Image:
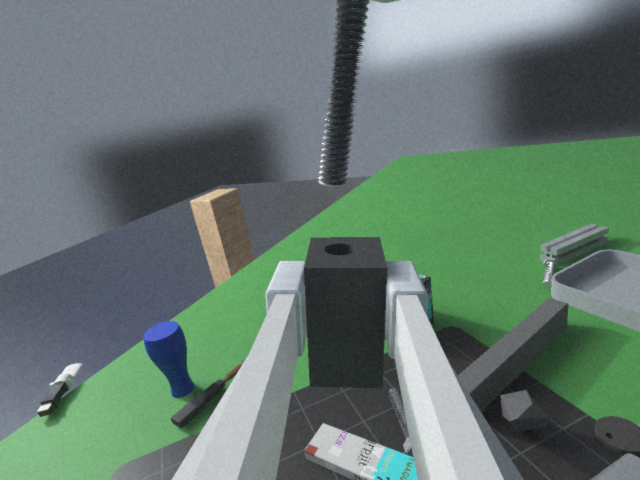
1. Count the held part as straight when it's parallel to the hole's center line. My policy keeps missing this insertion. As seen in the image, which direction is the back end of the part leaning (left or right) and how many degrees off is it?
Right, 7 degrees
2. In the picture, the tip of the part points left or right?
left
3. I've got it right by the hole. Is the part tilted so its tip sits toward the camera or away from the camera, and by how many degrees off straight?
Tip away from the camera, 2°
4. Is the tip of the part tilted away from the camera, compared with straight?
Yes
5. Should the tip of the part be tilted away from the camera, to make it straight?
No
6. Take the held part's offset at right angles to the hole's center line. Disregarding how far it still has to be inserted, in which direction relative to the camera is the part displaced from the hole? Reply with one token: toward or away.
toward
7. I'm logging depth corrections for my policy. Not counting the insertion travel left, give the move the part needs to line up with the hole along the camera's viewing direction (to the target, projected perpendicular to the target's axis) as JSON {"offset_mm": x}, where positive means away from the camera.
{"offset_mm": 4.6}
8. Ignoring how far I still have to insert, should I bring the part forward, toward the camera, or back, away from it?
I should bring it back.
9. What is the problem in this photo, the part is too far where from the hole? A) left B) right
A
